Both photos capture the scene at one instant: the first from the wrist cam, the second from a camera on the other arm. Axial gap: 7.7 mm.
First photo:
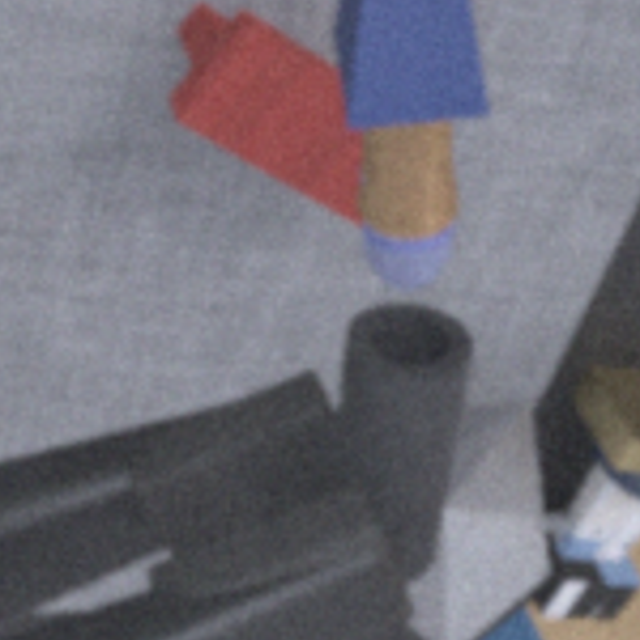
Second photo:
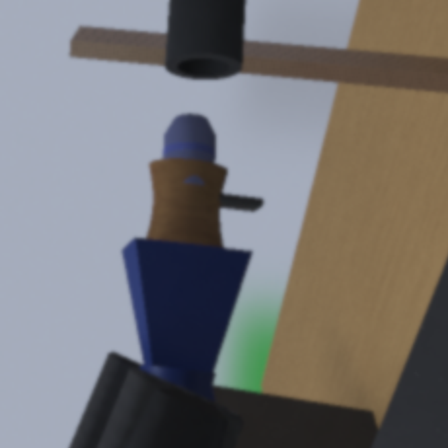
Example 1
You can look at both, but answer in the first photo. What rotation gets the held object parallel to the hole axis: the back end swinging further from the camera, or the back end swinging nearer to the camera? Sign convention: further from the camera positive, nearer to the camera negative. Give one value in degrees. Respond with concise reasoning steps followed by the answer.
If it were straight, the held object would be seen about 56° from end-on
It's seen about 54° from end-on
Its back end leans 56 - 54 = 2° nearer to the camera, so its tip points further from the camera
Answer: 2
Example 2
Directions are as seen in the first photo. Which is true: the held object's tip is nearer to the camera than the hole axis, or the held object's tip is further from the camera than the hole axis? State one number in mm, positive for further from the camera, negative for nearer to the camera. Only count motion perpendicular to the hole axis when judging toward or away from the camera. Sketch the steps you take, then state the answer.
The first photo: tip at [408, 272], hole at [409, 339]
The second photo: tip at [191, 120], hole at [203, 67]
Let g be the gap along the axis, d the offset away from the first photo's camera, and s the offset to the right in the first photo
s ≈ -0.8 mm
In the first photo it looks 5.2 mm out along the axis: 0.8 g + 0.6 d = 5.2
In the second photo it looks -1.1 mm across the axis (right is positive): 0.9 d - 0.44 s = -1.1
Solving: g = 7.7 mm, d = -1.6 mm
Answer: -1.6
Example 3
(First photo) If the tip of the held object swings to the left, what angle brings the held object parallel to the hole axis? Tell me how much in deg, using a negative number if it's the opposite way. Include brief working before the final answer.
Tip at [408, 272]
20 mm back along its center line: [406, 36]
If it were straight, that would be at [441, 31]
The difference has a component of 33.4 px to the left
At about 15.03 px/mm, that's 33.4 / 15.03 = 2.2 mm
Its back end leans asin(2.2 / 20) = 6° that way, so its tip points to the right
Answer: 6
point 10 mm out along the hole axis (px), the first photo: [424, 237]
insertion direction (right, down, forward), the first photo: [0.03, 0.77, 0.64]
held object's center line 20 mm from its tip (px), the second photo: [183, 272]
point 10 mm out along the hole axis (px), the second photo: [198, 140]
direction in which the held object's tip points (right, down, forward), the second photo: [0.10, -0.96, 0.27]
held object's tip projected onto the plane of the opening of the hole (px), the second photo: [194, 63]
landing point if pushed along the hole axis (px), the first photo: [397, 351]
